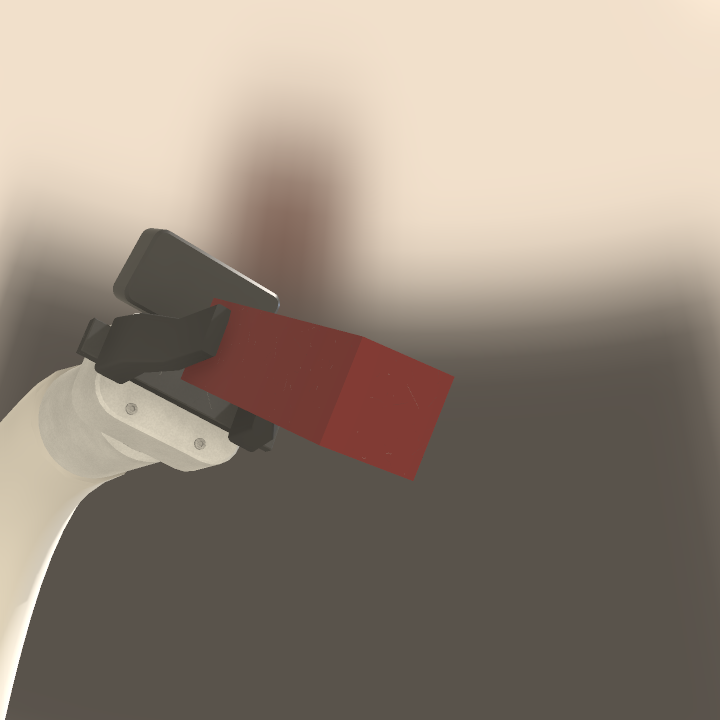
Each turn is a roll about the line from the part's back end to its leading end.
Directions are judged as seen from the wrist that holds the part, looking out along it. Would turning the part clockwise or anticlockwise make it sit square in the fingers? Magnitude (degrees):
7° anticlockwise
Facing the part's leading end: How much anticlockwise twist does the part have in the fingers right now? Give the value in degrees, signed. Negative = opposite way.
7
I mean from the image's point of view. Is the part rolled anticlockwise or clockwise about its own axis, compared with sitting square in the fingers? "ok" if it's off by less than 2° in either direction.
Anticlockwise
